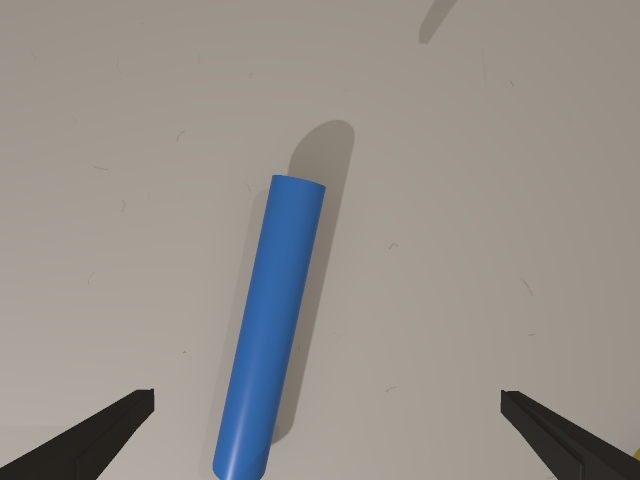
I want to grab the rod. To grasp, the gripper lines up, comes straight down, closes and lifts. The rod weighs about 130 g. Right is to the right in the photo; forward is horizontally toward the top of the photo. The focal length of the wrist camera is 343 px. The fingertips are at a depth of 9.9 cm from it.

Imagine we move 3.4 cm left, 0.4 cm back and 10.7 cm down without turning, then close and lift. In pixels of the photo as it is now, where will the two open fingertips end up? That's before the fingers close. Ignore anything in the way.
(187, 317) and (352, 317)

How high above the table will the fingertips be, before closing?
1.6 cm

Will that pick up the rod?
Yes.
